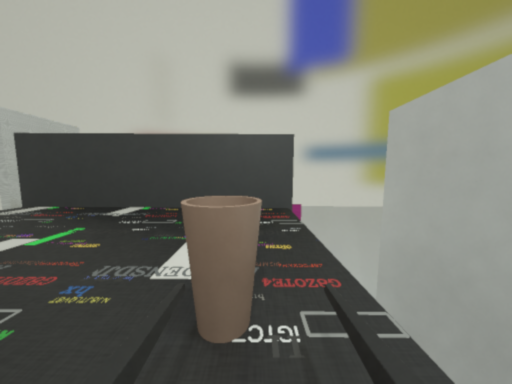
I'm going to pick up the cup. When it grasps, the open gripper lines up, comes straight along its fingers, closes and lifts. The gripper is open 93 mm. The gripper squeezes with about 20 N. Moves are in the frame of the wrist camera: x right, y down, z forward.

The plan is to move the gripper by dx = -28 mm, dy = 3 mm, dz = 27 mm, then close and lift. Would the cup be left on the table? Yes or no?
No

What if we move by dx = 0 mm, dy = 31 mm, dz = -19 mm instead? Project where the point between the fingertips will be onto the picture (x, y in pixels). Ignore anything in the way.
(254, 359)

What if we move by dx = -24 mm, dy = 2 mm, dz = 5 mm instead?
(220, 286)
